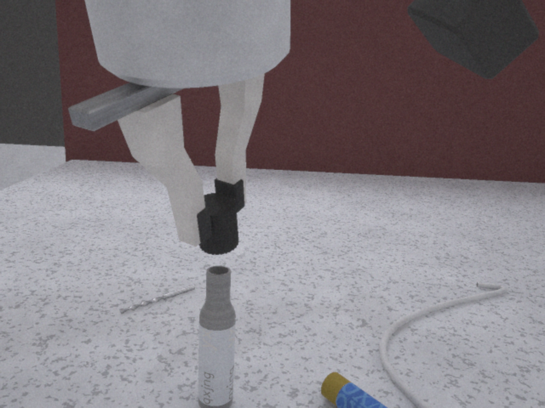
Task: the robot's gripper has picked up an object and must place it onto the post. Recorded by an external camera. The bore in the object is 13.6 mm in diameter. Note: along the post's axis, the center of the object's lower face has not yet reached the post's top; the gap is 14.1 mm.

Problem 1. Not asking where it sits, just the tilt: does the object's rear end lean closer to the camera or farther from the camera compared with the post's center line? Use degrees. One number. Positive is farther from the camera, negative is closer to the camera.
-18
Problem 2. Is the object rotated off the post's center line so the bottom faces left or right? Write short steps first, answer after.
Bottom at [218, 242]
20 mm back along its center line: [215, 206]
If it were straight, that would be at [219, 201]
The difference has a component of 4.5 px left
At about 2.23 px/mm, that's 4.5 / 2.23 = 2.0 mm
Its rear end leans asin(2.0 / 20) = 6° that way, so its bottom points right
So: right
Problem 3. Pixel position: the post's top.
[218, 270]
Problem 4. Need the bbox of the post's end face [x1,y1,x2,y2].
[206, 265, 230, 275]
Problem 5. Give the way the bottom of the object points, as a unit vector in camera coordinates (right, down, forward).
[0.02, 0.83, 0.55]
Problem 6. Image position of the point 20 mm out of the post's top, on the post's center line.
[219, 230]
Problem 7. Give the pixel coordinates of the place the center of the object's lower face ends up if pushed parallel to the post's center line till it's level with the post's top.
[218, 270]
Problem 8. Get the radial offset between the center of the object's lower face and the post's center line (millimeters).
0.3 mm
